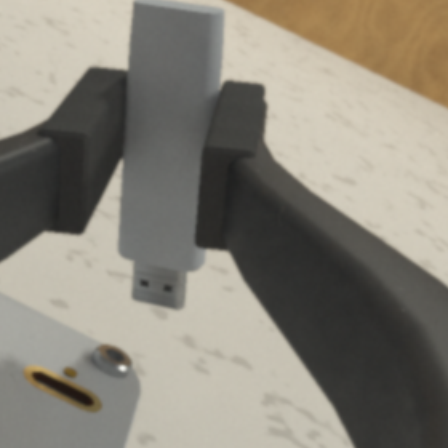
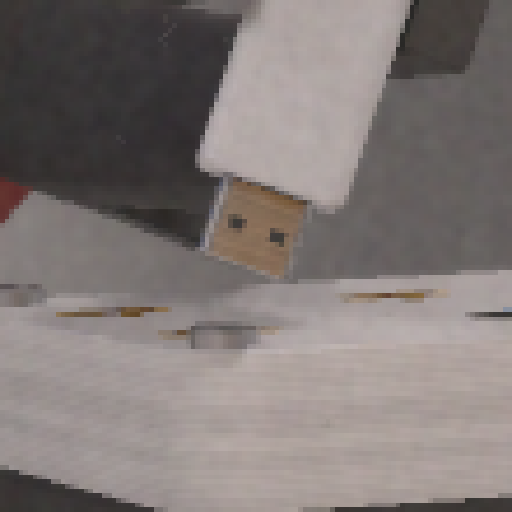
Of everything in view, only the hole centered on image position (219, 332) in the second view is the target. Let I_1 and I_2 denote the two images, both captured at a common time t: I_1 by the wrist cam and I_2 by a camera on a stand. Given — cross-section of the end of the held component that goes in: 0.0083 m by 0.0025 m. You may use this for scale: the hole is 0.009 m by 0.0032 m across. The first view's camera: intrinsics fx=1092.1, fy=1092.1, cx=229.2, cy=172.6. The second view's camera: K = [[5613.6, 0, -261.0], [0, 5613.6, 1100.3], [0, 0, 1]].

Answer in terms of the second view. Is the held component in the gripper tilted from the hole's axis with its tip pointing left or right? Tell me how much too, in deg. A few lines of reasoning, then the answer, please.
Tip at (241, 269)
20 mm back along its center line: (316, 41)
If it were straight, that would be at (239, 26)
The difference has a component of 78.0 px right
At about 12.05 px/mm, that's 78.0 / 12.05 = 6.5 mm
Its back end leans asin(6.5 / 20) = 19° that way, so its tip points left
Answer: 19° left
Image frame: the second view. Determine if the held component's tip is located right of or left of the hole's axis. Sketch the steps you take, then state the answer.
Tip at (241, 269), hole at (219, 332)
Gap along the axis ≈ 7.4 mm
Pushed straight in, it lands at (242, 357)
Its miss has a component of 22.2 px right
Scale that way ≈ 11.65 px/mm
Offset = 22.2 / 11.65 = 1.9 mm
Answer: right
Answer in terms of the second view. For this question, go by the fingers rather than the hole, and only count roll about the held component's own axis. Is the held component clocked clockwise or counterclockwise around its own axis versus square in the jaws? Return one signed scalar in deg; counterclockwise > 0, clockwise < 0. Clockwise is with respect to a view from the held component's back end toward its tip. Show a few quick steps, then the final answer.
Across its tip, its midline runs from (196, 253) to (287, 284)
Square in the fingers, that would run from (199, 252) to (283, 285)
So it's rolled about 13° clockwise
Answer: -13
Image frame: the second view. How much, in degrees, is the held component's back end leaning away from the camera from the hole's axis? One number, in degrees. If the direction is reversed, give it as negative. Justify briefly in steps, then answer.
If it were straight, the held component would be seen about 85° from end-on
It's seen about 98° from end-on
Its back end leans 98 - 85 = 13° away from the camera, so its tip points towards the camera
Answer: +13
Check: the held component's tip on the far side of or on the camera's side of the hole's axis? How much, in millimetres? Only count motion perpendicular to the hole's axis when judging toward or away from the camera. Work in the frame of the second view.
22.9 mm to the camera's side
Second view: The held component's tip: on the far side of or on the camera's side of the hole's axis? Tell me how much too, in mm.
22.9 mm to the camera's side
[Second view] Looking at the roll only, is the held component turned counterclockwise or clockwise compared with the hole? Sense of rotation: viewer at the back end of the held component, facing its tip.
clockwise
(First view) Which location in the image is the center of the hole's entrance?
(62, 388)
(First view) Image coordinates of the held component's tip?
(157, 303)
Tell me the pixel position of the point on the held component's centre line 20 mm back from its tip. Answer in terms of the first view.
(166, 175)
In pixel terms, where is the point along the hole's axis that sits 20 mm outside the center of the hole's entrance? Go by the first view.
(130, 261)
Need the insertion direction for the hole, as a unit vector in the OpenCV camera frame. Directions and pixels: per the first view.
[-0.46, 0.85, 0.26]
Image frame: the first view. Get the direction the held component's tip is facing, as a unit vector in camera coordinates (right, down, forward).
[-0.09, 0.94, 0.34]
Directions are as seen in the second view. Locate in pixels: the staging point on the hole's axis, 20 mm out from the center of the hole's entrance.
(217, 102)
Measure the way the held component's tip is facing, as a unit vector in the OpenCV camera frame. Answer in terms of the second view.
[-0.31, 0.95, 0.03]
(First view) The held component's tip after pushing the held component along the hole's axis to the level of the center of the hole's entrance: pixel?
(135, 343)
